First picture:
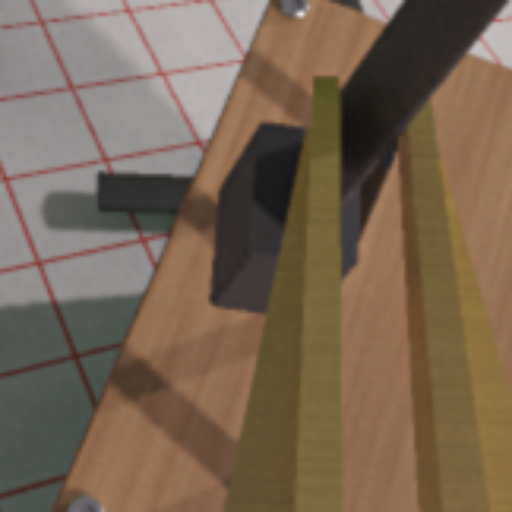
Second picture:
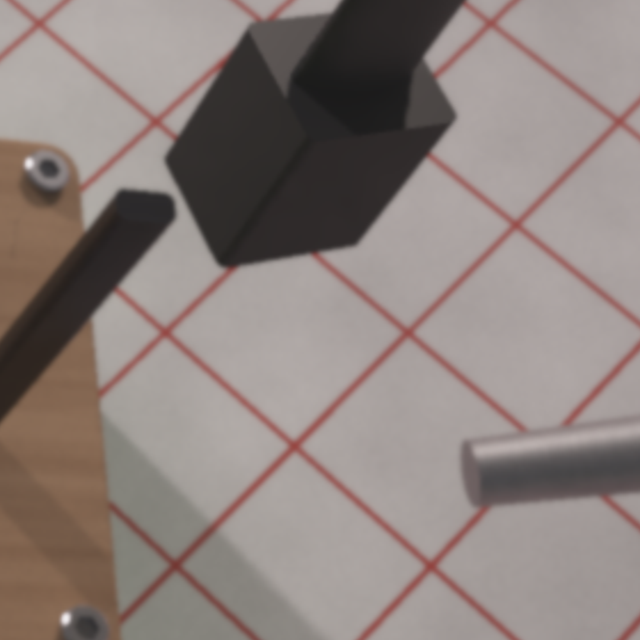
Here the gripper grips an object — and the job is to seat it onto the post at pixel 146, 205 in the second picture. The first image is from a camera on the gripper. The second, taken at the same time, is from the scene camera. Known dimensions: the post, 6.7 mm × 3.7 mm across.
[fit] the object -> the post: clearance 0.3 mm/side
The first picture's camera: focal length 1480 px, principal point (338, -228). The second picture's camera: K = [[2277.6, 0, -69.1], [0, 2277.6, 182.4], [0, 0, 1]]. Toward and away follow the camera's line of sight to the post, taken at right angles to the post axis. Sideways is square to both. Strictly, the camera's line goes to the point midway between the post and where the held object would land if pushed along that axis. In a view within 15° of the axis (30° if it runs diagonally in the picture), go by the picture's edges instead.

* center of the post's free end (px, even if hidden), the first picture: (319, 347)
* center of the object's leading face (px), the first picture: (263, 250)
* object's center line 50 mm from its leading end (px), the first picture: (394, 76)
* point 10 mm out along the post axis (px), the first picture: (332, 319)
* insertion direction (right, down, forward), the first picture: [-0.17, 0.66, 0.73]
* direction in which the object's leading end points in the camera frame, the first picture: [-0.30, 0.59, 0.75]
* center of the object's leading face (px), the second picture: (260, 202)
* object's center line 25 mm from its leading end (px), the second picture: (382, 30)
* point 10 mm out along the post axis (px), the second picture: (183, 160)
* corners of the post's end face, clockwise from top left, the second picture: (114, 186), (174, 193), (178, 224), (117, 218)
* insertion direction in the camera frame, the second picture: [-0.29, 0.46, 0.84]
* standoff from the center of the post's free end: 23.3 mm
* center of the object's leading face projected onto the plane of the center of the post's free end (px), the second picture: (164, 306)
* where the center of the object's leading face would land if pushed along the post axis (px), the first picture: (240, 322)
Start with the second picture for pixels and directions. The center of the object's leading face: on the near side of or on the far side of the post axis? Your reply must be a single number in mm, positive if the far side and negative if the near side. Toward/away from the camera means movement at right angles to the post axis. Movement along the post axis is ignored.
-8.0
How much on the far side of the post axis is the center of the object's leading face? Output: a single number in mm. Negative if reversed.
-8.0
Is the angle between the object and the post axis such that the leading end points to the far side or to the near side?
near side
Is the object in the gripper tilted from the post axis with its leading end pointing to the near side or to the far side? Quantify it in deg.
near side, 7°
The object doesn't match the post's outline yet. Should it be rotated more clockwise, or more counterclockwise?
It should be rotated more clockwise.
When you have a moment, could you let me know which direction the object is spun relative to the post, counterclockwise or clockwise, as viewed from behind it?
Counterclockwise
